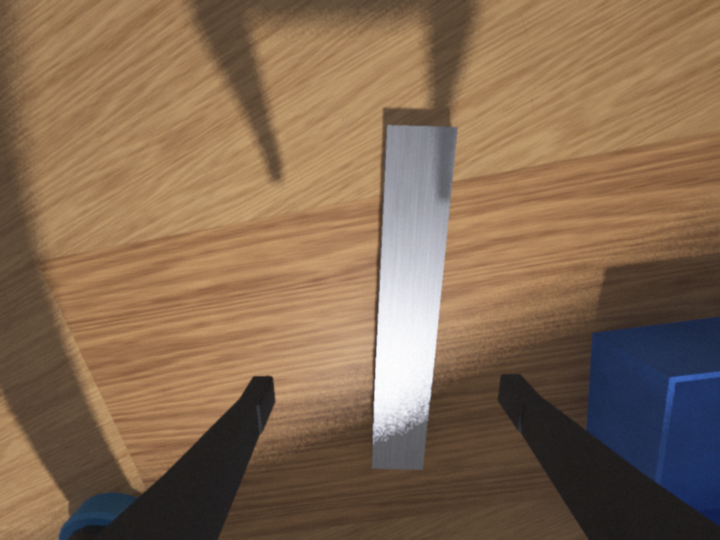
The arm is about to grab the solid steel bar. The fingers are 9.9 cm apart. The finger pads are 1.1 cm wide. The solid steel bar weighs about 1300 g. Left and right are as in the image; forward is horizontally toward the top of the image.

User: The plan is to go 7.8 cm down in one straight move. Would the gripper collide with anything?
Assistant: No.
